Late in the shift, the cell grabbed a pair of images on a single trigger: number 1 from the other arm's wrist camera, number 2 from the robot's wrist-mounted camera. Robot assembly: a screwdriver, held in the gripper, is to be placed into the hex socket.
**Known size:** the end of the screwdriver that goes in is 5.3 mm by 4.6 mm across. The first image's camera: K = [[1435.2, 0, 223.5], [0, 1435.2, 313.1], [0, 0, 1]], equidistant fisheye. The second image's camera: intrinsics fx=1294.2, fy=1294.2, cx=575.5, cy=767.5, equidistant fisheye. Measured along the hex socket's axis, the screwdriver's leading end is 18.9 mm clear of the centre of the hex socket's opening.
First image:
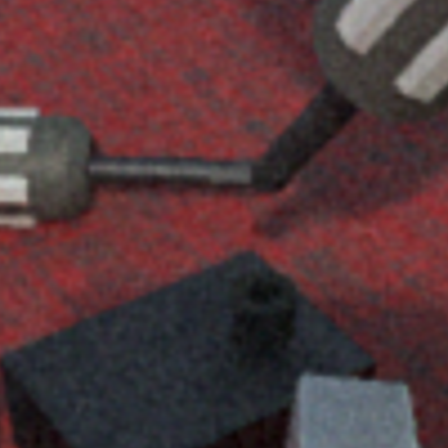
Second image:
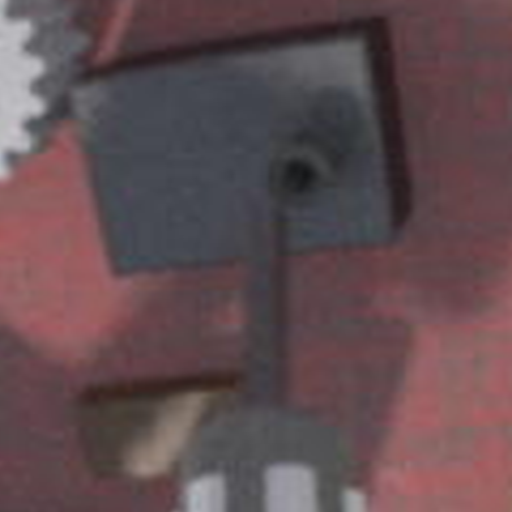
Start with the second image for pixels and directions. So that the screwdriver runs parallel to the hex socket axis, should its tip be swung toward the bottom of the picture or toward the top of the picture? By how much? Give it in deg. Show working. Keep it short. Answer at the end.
Tip at [267, 214]
30 mm back along its center line: [265, 418]
If it were straight, that would be at [196, 304]
The difference has a component of 136.4 px toward the bottom of the picture
At about 8.3 px/mm, that's 136.4 / 8.3 = 16.4 mm
Its rear end leans asin(16.4 / 30) = 33° that way, so its tip points toward the top of the picture
Answer: 33 deg down

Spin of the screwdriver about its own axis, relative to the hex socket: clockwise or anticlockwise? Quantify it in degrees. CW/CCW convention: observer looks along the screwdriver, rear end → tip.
Unclear from this view: somewhere between 31 deg clockwise and 3 deg clockwise. A closer look or another angle would help.

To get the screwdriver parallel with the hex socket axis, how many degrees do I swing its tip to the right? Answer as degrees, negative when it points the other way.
+8

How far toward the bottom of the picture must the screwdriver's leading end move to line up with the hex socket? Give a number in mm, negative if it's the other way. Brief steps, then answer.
Tip at [267, 214], hex socket at [298, 177]
Gap along the axis ≈ 18.9 mm
Pushed straight in, it lands at [302, 171]
Its miss has a component of 5.3 px toward the top of the picture
Scale that way ≈ 6.8 px/mm
Offset = 5.3 / 6.8 = 0.8 mm
Answer: +0.8
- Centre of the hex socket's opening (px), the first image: [263, 292]
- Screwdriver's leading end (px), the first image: [264, 180]
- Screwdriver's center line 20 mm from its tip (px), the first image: [330, 110]
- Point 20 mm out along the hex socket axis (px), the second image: [261, 222]
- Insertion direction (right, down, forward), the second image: [0.05, -0.67, 0.74]
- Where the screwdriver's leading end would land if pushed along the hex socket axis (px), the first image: [264, 287]

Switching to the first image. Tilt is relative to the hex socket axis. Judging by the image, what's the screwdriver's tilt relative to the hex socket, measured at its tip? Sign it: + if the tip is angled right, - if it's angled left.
-24°

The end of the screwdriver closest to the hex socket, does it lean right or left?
It leans left.
